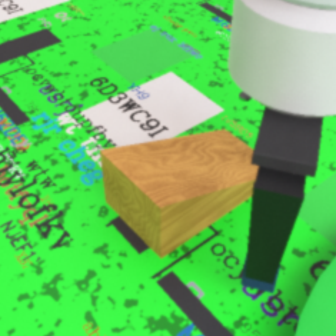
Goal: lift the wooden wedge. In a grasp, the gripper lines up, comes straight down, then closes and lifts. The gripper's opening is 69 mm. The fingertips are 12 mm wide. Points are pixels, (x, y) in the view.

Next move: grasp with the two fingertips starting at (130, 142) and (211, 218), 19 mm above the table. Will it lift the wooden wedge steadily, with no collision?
Yes.
